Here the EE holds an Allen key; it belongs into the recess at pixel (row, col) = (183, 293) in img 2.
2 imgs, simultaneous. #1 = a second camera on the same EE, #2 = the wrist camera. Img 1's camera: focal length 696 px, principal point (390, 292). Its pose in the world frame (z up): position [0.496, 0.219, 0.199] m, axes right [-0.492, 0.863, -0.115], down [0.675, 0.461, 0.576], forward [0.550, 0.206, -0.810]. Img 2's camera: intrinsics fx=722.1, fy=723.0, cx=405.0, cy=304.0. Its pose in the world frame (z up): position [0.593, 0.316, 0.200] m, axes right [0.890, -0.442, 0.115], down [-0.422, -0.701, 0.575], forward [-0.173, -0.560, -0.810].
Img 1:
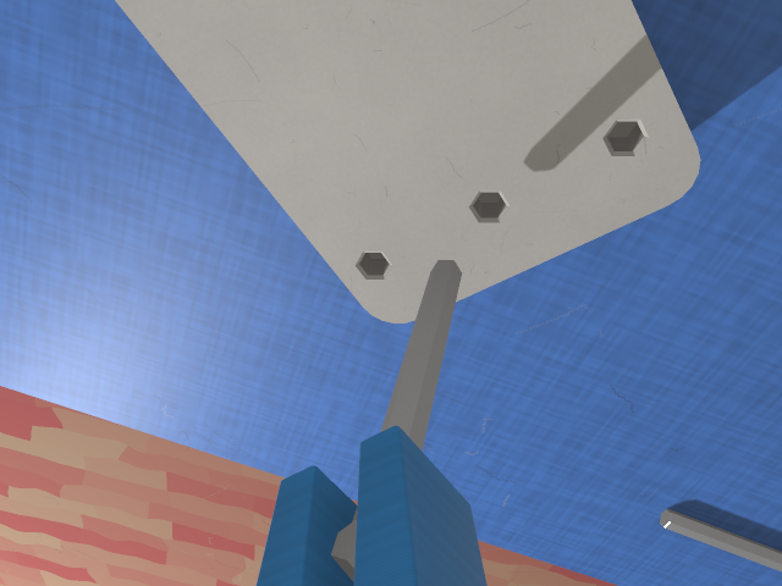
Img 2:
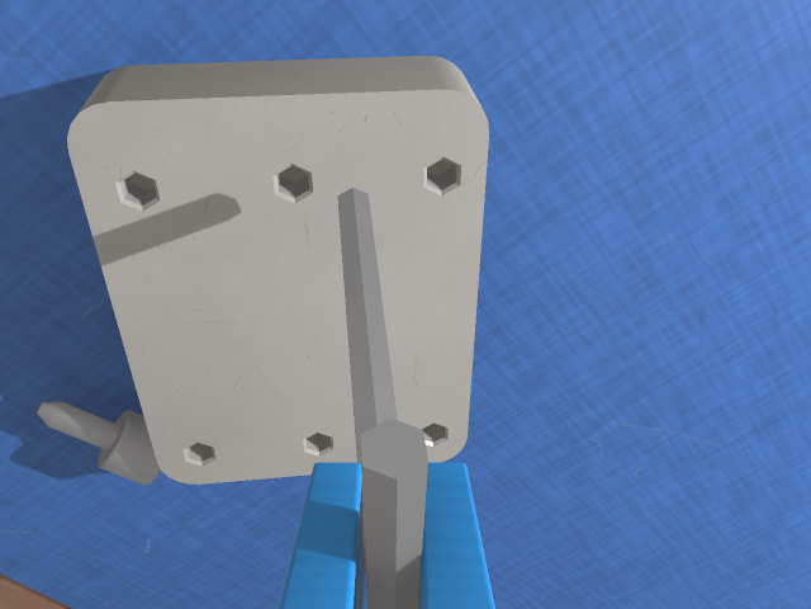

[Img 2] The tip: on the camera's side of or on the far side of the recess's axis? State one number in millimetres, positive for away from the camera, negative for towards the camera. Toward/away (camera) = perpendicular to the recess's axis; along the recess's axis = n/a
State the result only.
-3

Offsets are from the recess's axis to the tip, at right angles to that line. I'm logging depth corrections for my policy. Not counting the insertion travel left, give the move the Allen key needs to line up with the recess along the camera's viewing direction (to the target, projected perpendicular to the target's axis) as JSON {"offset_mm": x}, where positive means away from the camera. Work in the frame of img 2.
{"offset_mm": 3}

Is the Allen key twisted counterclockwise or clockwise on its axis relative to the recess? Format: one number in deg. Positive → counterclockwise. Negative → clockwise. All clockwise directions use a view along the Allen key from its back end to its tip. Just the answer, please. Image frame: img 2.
0

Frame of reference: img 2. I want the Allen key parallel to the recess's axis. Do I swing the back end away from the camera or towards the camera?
Towards

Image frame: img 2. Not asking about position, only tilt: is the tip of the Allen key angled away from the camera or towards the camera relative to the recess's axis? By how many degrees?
Towards, 8°
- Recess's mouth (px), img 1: (489, 207)
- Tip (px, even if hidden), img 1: (446, 271)
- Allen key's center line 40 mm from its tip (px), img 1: (417, 380)
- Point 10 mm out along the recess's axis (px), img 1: (489, 229)
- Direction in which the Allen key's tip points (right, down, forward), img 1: [0.19, -0.47, 0.86]
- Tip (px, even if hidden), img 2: (353, 200)
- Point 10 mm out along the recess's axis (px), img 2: (292, 206)
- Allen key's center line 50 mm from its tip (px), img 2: (374, 406)
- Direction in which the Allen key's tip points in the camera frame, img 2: [-0.11, -0.68, 0.72]
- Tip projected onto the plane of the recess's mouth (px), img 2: (349, 170)
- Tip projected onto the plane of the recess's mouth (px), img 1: (449, 238)

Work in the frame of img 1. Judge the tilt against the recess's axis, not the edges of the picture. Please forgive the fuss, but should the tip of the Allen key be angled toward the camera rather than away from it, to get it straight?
Yes

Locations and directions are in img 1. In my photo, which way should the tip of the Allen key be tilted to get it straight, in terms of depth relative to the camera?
Toward the camera
